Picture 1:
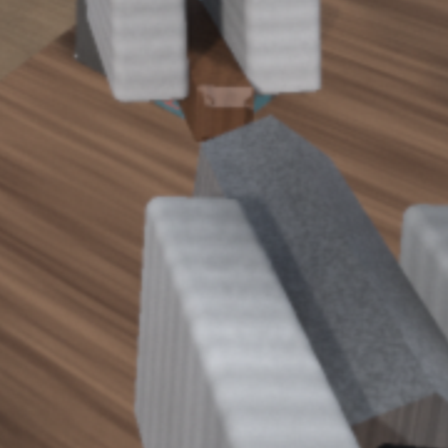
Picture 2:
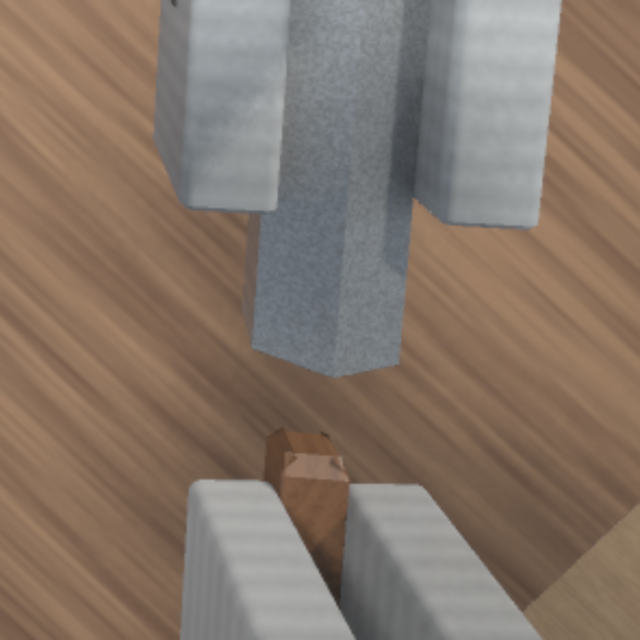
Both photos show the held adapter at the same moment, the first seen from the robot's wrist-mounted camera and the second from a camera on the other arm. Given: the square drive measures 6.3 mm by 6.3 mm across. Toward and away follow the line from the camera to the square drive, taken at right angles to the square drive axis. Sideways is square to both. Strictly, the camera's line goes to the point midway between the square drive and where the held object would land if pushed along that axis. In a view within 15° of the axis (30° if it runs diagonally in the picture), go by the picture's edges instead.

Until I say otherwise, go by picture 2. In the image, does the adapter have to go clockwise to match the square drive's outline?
No.

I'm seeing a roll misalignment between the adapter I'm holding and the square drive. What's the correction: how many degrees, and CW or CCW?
5° CCW

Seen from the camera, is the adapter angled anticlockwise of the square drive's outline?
No
